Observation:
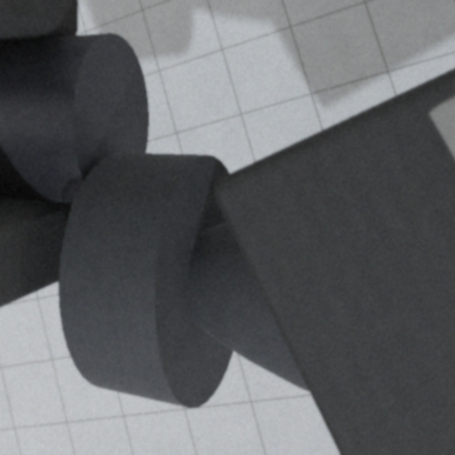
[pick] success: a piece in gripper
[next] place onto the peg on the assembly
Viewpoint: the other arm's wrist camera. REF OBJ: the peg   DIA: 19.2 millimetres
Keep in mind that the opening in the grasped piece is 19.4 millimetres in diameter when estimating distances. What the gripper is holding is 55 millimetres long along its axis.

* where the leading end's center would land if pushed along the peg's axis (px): (113, 267)
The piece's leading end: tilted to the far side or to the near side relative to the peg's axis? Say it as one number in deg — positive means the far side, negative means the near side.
1
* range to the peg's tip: 8.7 cm
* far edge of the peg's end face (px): (149, 127)
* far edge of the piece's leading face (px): (162, 262)
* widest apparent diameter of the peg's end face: 172 px
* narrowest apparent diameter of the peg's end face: 76 px
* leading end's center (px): (116, 267)
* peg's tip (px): (114, 119)
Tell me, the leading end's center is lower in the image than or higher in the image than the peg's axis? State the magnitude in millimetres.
16.4 mm lower
